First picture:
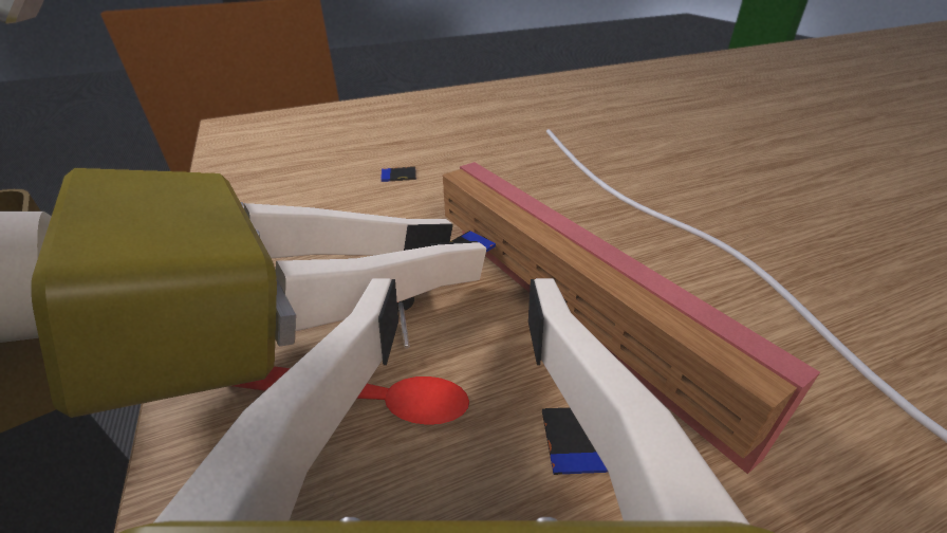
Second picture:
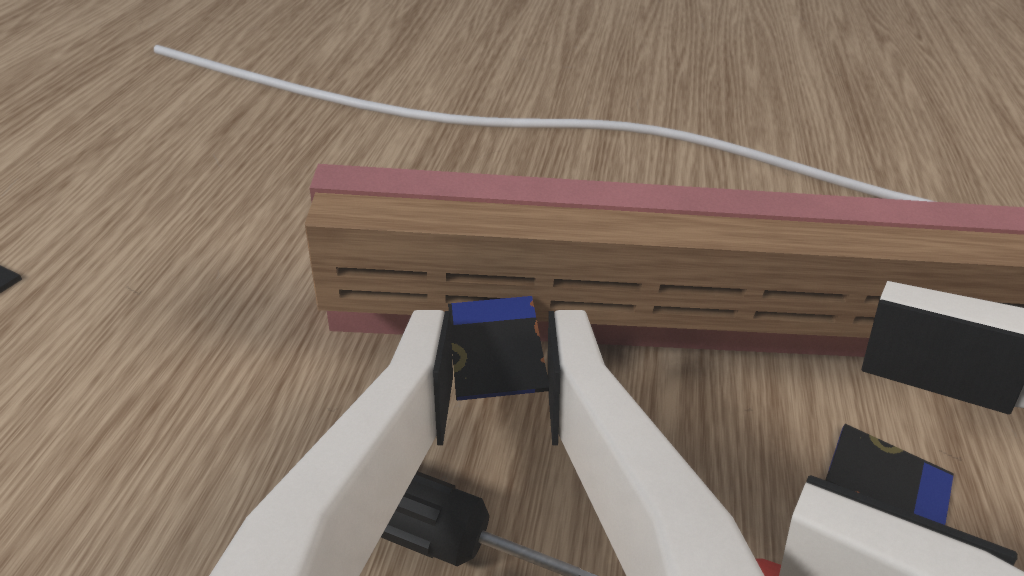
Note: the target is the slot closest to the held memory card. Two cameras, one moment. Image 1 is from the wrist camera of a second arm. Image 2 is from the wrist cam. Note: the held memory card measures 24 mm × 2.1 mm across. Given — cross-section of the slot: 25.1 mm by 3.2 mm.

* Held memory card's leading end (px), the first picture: (482, 238)
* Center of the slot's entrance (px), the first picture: (485, 239)
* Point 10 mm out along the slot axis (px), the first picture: (471, 244)
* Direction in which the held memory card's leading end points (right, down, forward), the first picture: [0.75, -0.46, 0.47]
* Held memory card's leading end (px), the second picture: (490, 301)
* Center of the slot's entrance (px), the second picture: (489, 301)
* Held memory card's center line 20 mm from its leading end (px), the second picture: (497, 357)
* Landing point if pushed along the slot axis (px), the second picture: (490, 296)
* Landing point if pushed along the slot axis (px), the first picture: (485, 236)

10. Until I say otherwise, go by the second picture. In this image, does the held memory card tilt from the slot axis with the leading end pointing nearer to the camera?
Yes

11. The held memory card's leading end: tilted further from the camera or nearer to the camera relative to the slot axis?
Nearer

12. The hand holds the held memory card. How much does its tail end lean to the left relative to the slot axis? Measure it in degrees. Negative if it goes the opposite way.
-7

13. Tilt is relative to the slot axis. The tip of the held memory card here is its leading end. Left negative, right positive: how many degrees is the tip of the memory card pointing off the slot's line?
-7°

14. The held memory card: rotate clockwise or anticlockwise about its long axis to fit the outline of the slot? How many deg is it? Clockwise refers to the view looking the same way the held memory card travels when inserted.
5° clockwise

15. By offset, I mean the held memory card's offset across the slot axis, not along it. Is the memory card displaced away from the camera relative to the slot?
No

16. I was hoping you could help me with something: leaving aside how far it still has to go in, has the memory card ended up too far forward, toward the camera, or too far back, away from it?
forward

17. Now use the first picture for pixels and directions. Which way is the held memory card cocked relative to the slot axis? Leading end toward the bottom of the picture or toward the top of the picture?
Up

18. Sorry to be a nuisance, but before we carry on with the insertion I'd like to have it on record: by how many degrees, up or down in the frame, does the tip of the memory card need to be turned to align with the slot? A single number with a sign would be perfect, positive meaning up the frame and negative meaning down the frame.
-8°

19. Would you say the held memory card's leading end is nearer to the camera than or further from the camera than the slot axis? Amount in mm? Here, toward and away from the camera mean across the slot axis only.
1 mm nearer
